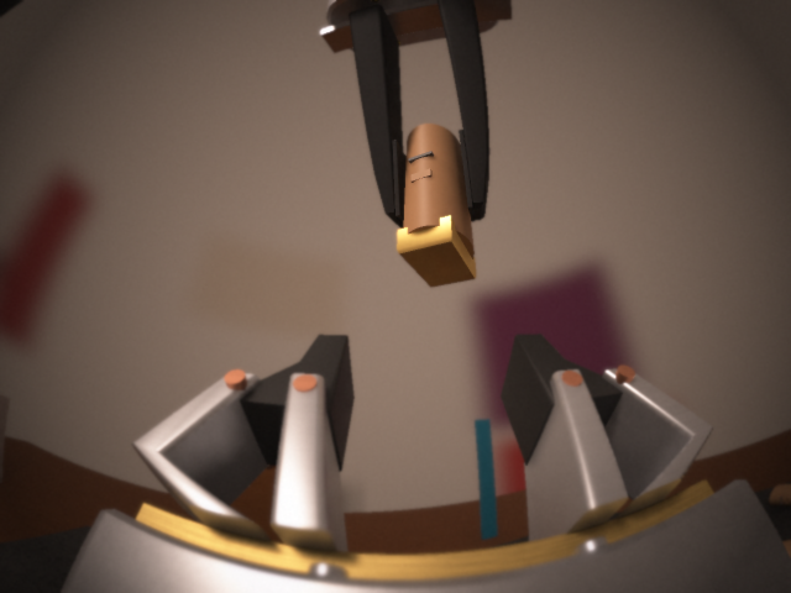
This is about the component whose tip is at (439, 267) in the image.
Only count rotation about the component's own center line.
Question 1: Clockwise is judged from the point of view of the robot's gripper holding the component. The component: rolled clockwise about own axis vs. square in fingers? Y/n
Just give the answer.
Yes

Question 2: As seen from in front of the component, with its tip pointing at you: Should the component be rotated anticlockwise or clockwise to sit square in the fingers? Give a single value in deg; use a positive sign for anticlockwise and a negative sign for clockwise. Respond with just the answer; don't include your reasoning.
-12

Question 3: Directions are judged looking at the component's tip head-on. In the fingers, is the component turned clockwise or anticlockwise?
Anticlockwise
